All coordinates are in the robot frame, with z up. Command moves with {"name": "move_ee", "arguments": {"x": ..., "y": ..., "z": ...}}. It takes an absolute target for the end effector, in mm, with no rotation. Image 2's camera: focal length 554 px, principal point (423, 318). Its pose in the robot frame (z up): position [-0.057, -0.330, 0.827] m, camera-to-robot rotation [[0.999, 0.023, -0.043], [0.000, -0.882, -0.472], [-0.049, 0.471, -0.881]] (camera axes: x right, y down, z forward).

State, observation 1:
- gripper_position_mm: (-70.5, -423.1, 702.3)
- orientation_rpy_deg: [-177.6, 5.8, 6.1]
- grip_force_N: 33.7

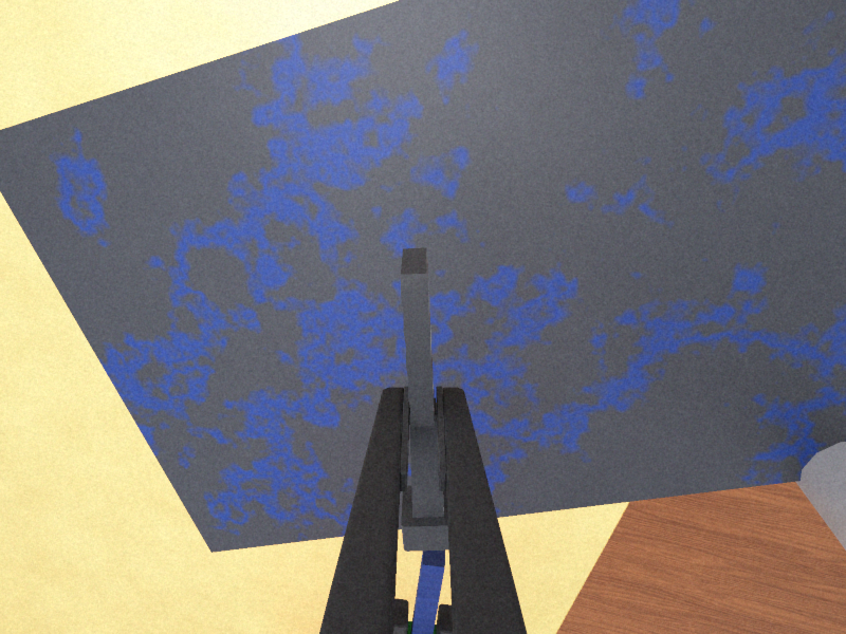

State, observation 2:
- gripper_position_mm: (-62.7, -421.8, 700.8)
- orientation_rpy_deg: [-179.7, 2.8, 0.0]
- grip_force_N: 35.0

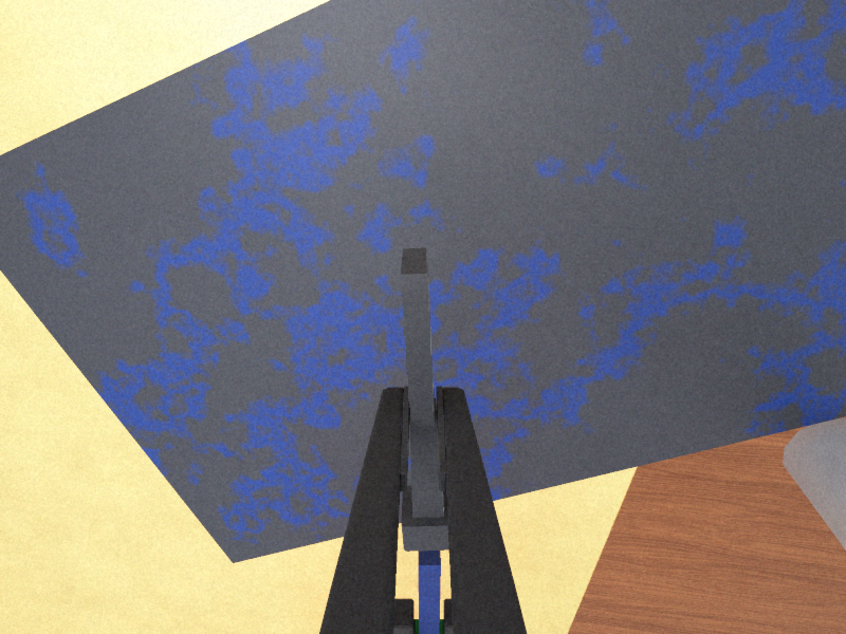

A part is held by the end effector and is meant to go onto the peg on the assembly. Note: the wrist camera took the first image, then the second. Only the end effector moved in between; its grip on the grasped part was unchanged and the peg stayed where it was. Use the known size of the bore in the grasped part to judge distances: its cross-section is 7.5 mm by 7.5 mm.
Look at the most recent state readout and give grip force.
35.0 N
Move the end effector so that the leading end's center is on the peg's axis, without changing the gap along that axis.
{"name": "move_ee", "arguments": {"x": -62.7, "y": -421.8, "z": 700.6}}
